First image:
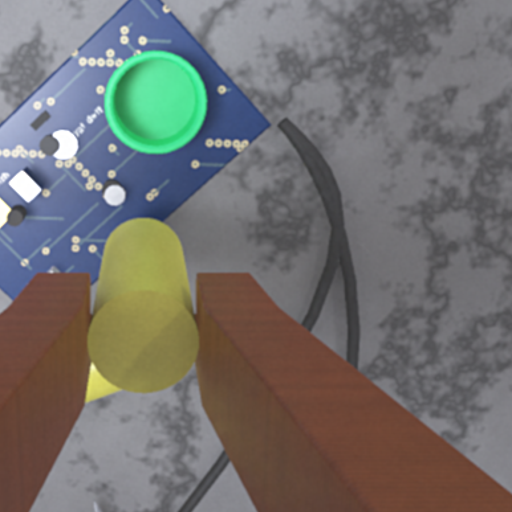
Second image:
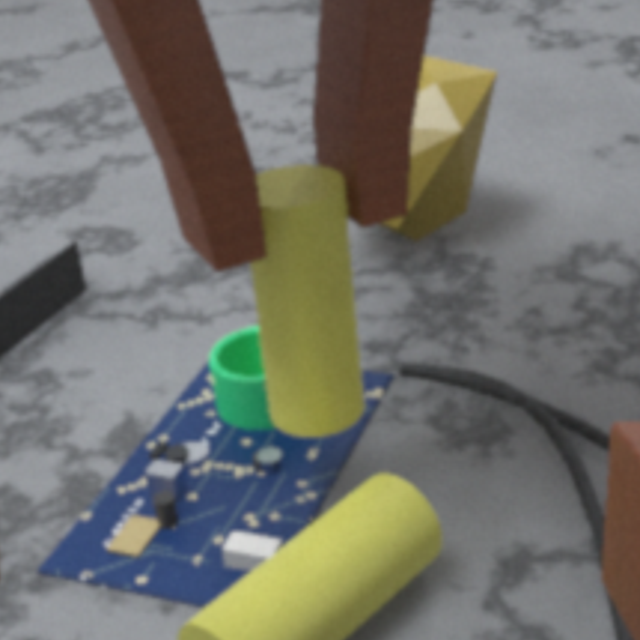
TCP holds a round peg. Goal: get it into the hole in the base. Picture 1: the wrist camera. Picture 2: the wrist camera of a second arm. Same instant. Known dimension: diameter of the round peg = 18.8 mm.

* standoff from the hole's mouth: 5.3 mm
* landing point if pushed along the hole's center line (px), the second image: [319, 431]
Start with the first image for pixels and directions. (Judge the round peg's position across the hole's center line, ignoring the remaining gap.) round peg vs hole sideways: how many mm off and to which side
2.9 mm, left
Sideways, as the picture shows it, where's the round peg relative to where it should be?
Too far left
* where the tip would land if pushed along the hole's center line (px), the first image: [143, 249]
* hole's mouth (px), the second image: [261, 350]
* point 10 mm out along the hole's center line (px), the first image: [156, 107]
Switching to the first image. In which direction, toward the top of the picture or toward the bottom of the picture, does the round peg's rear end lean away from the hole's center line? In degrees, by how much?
0°
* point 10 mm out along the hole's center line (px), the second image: [255, 312]
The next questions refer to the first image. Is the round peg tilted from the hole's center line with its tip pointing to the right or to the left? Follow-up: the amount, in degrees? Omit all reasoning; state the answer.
0°
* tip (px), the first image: [143, 256]
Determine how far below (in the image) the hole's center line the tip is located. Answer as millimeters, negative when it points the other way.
+35.5
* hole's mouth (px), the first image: [155, 103]
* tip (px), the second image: [317, 409]
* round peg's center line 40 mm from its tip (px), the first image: [143, 323]
